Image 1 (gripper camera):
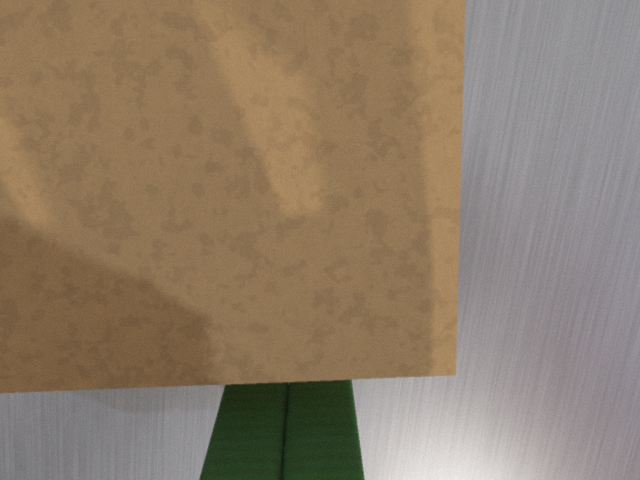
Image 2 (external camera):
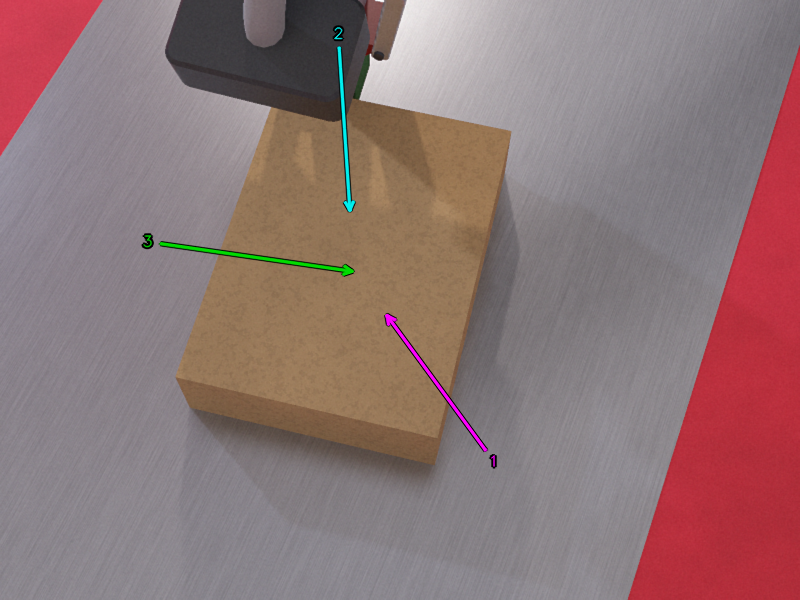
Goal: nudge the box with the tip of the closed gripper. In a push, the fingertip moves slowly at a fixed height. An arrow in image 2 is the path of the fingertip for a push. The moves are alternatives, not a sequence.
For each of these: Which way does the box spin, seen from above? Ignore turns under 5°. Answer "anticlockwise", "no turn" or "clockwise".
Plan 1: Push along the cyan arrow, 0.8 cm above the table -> no turn
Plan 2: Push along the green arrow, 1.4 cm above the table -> no turn
